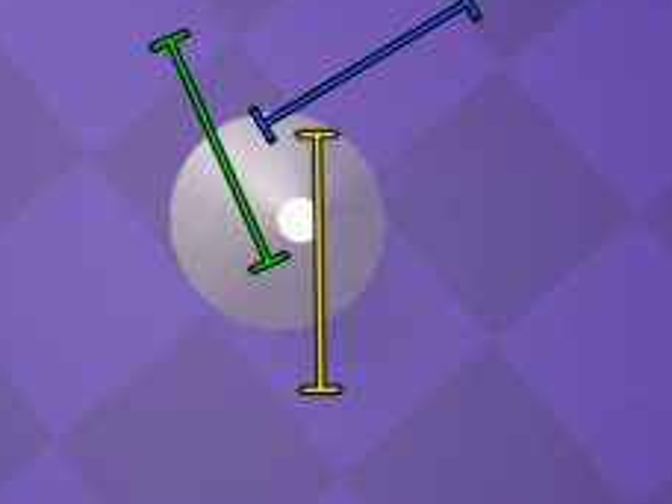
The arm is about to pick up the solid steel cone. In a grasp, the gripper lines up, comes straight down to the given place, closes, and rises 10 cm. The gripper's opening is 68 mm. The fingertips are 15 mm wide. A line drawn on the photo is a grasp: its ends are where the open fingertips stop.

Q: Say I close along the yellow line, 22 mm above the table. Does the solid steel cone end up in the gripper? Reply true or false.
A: false
